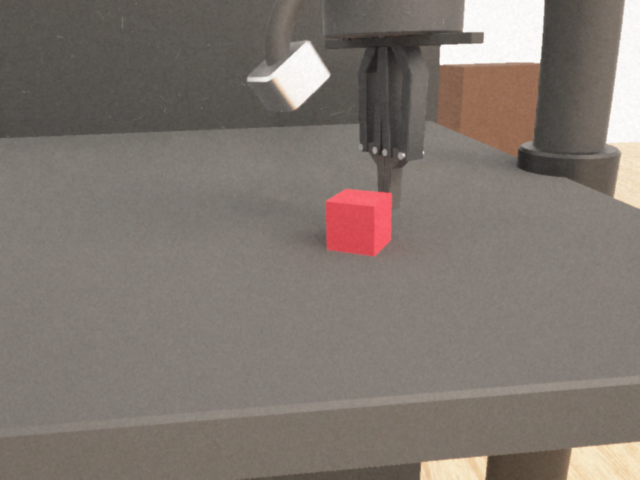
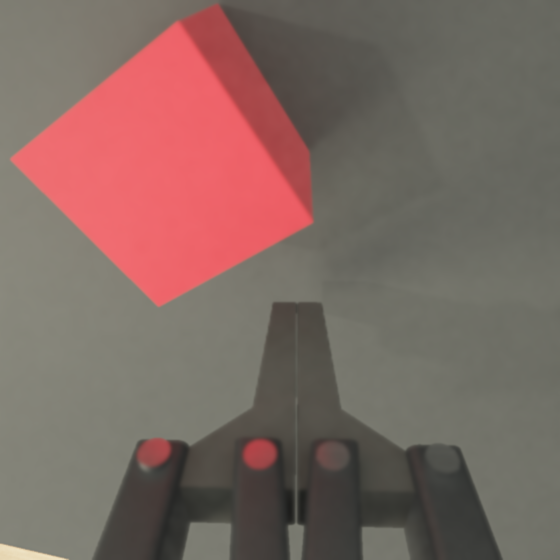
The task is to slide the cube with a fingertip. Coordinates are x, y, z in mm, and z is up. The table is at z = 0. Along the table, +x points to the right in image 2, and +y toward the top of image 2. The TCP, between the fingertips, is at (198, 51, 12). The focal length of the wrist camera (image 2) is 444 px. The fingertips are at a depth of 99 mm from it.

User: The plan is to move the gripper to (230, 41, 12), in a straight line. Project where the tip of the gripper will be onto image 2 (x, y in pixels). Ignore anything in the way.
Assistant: (433, 354)

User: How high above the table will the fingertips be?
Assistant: 12 mm

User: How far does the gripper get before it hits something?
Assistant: All the way

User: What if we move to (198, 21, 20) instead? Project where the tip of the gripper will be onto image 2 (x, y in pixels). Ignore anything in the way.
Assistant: (294, 433)
